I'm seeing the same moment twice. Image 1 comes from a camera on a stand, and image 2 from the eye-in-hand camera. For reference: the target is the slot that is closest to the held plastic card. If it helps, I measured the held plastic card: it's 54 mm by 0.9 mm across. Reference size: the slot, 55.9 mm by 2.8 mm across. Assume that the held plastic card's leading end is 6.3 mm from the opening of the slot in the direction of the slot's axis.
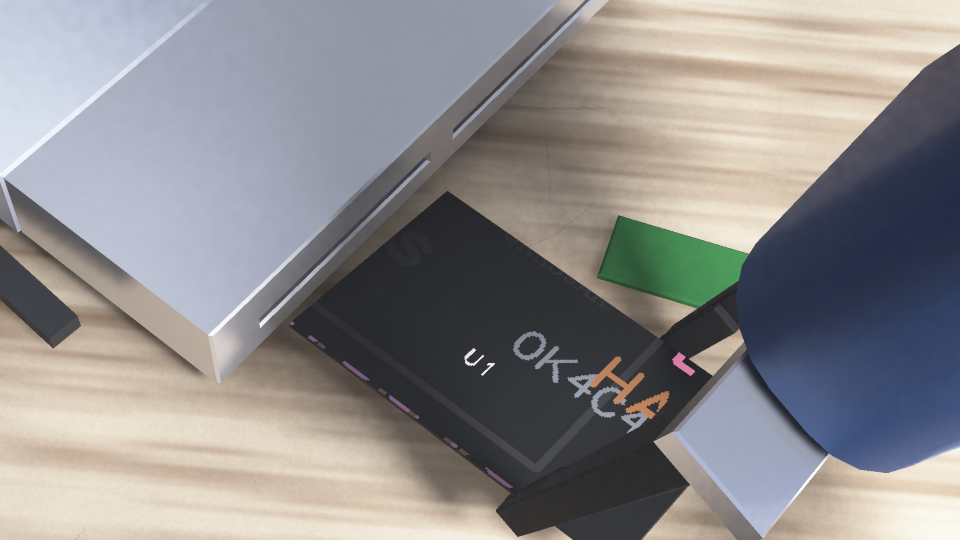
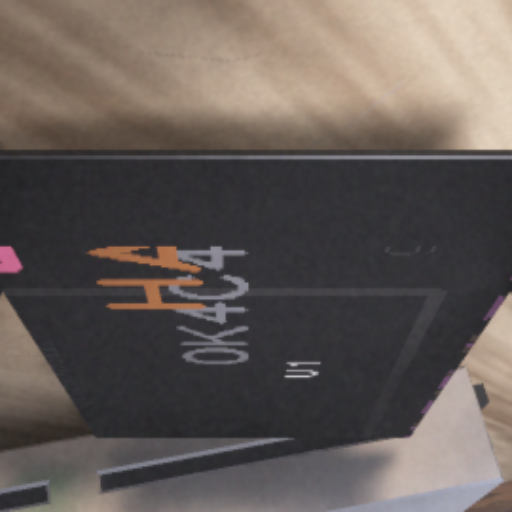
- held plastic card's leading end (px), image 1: (370, 255)
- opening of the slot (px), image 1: (347, 237)
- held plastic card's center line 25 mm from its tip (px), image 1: (459, 319)
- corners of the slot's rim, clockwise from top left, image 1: (260, 318), (428, 154), (428, 161), (261, 324)
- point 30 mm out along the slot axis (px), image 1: (453, 313)
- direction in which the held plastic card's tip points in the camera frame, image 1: [-0.78, -0.55, 0.29]
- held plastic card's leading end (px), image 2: (252, 435)
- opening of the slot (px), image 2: (256, 452)
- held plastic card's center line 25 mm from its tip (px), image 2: (253, 390)
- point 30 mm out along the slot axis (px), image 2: (258, 403)
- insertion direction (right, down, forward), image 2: [0.00, 0.49, 0.87]
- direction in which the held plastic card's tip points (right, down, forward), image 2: [0.00, 0.49, 0.87]
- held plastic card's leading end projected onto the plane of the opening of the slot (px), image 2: (252, 444)
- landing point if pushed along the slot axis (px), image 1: (349, 239)
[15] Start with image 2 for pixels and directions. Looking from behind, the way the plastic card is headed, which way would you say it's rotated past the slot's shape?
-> Clockwise.
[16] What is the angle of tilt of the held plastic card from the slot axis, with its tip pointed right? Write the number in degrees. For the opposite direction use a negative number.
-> 0
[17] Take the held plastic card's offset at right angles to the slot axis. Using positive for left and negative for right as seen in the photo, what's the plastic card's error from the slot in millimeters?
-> +0.7 mm
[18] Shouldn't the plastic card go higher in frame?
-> No
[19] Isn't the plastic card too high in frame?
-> Yes
